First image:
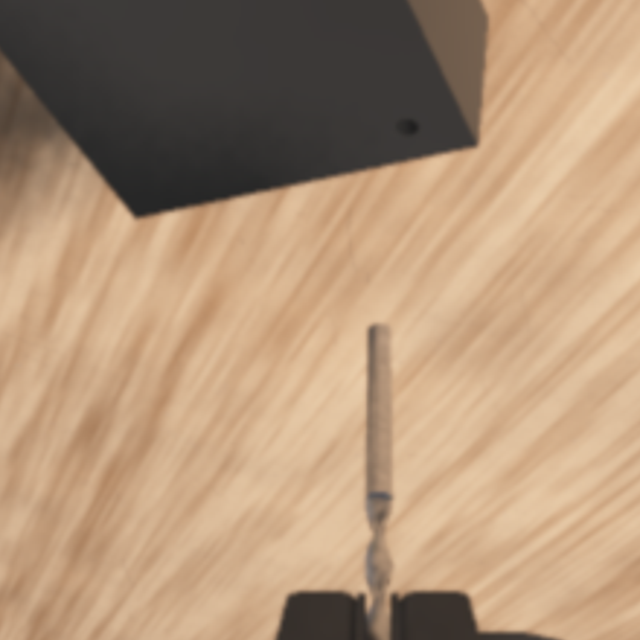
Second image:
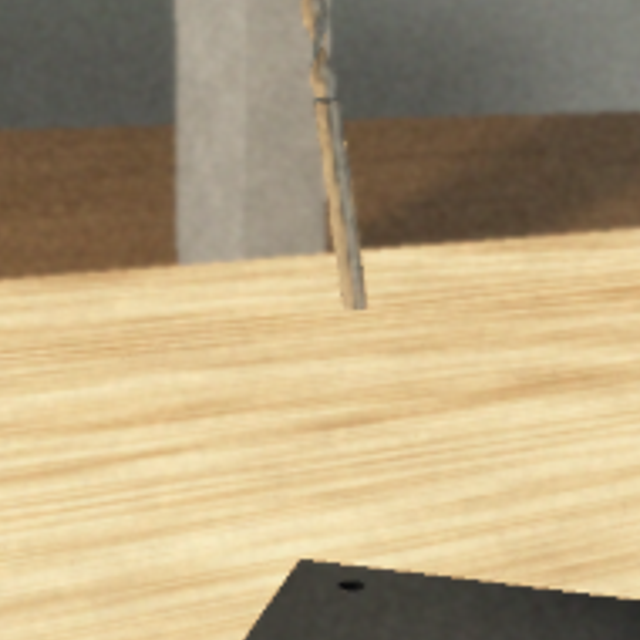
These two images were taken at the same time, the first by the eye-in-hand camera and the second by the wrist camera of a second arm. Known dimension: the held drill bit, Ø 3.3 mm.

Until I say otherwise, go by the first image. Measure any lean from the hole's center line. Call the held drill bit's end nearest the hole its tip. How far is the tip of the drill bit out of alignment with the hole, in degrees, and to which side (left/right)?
6 degrees, left
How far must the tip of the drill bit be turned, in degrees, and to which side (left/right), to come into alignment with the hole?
6 degrees, right
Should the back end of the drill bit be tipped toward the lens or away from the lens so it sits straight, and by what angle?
Away from the lens, 8°
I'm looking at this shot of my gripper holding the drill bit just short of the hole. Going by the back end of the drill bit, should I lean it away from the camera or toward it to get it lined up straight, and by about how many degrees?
Away from the camera, 8°
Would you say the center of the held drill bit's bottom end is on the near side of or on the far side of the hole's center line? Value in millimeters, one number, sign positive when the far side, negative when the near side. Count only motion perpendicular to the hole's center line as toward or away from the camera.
-1.1
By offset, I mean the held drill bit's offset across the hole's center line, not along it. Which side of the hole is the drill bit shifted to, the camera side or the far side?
The camera side, 1.1 mm.
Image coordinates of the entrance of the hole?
(407, 127)
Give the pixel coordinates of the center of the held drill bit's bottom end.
(379, 329)
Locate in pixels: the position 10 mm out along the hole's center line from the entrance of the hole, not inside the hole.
(400, 173)
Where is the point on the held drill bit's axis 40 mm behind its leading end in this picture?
(379, 604)
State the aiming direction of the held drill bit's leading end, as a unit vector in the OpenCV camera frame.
[0.00, -0.65, 0.76]
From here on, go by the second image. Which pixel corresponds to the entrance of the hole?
(351, 585)
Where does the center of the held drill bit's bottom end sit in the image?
(355, 309)
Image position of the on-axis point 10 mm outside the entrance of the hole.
(353, 518)
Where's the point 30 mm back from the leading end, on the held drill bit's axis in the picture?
(323, 72)
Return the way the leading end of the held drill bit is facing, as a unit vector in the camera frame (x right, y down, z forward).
[0.06, 0.89, 0.46]
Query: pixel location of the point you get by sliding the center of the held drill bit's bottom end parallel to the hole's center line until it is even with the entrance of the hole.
(346, 588)
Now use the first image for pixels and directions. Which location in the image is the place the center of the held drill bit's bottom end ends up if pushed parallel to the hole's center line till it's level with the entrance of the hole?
(407, 122)
